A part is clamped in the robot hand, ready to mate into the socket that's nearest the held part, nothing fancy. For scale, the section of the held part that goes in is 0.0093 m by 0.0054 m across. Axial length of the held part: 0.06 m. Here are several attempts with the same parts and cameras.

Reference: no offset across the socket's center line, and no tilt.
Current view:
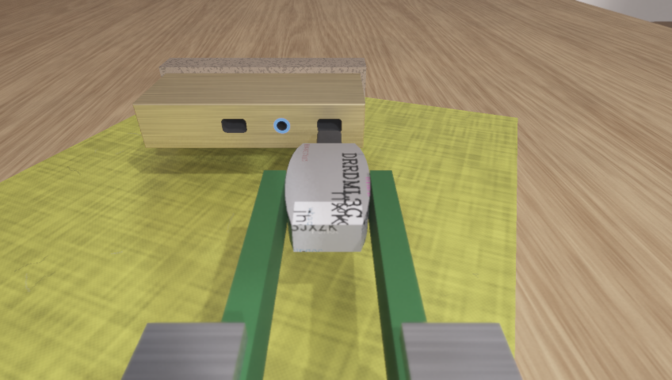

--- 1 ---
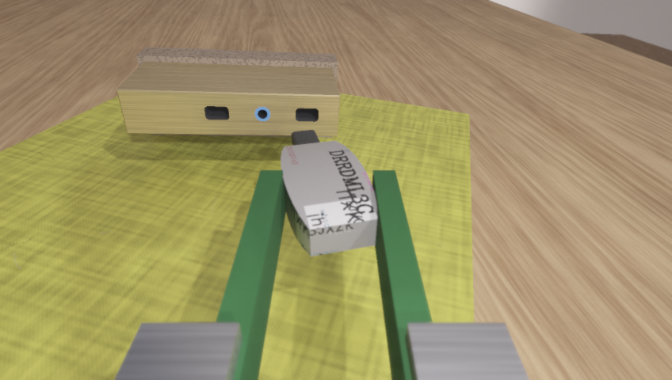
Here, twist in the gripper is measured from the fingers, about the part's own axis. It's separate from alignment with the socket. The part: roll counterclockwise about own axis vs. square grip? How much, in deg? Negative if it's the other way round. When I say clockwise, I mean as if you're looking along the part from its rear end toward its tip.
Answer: -0.1

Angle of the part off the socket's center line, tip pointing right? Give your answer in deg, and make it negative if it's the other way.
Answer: -8.1

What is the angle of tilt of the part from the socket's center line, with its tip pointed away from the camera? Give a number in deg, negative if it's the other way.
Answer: -0.9

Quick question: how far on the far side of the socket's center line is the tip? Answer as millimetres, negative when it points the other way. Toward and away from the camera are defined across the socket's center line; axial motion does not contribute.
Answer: -2.9
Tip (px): (303, 136)
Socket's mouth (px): (307, 115)

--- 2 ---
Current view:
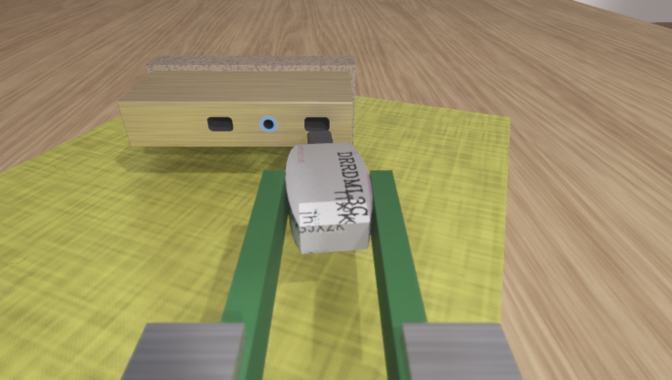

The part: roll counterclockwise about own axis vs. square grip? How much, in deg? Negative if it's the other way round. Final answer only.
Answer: 0.0

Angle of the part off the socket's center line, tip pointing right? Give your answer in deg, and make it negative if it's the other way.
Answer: -5.6

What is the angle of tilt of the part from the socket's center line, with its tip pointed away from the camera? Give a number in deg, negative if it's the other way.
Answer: 0.5

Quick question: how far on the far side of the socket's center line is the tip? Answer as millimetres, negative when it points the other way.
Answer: 1.2
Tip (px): (319, 137)
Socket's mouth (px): (316, 124)
